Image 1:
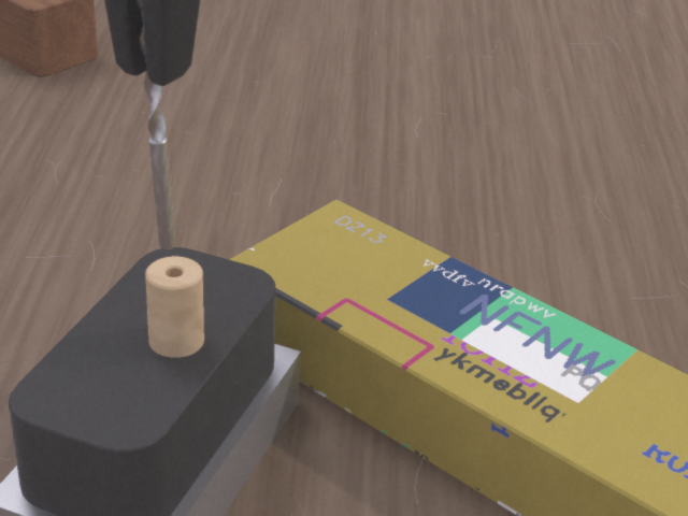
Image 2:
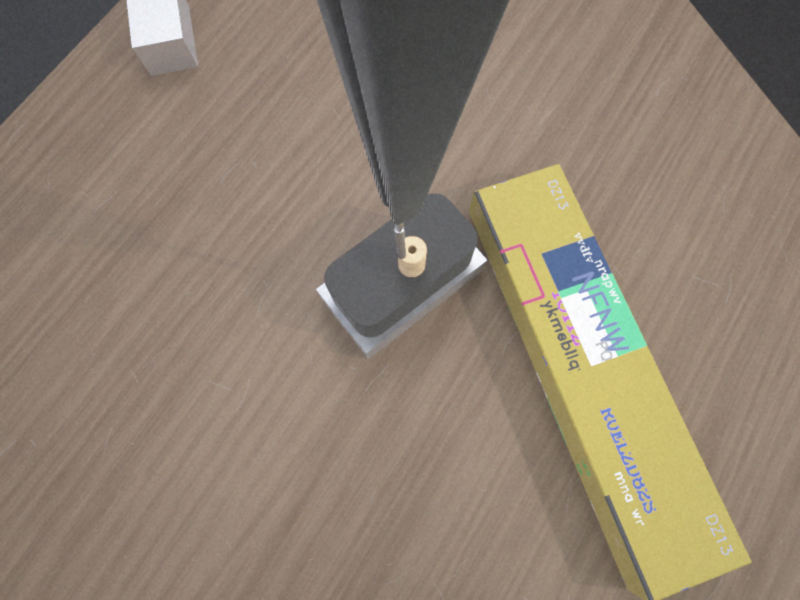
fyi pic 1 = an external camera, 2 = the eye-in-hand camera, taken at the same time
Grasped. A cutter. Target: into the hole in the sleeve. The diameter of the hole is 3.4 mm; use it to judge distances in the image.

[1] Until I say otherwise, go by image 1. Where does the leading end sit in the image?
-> (167, 246)
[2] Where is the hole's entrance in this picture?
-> (174, 271)
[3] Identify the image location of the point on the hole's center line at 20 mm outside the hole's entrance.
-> (170, 182)
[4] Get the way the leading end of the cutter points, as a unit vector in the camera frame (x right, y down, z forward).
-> [0.00, 0.84, 0.55]
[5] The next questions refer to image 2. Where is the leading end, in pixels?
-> (401, 255)
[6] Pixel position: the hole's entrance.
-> (412, 249)
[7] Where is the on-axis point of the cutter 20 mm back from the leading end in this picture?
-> (399, 231)
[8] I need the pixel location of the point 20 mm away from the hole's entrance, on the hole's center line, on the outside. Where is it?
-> (412, 228)
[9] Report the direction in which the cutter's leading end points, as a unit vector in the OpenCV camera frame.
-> [0.04, 0.31, 0.95]
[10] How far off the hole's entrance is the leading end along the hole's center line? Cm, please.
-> 1.1 cm
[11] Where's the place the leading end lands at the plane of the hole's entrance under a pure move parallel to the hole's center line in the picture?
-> (402, 265)
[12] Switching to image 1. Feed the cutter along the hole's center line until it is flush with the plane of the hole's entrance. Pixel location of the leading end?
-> (169, 294)
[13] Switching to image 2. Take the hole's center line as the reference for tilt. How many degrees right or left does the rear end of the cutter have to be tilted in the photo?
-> 2° right.
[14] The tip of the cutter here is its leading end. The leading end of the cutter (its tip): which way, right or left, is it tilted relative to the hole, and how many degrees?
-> Right, 2°
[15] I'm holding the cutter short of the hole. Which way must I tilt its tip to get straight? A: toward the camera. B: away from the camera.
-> B
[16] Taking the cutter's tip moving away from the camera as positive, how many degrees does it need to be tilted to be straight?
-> 2°
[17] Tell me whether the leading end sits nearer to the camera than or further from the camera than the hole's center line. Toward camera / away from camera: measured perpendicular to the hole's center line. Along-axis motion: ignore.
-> Nearer
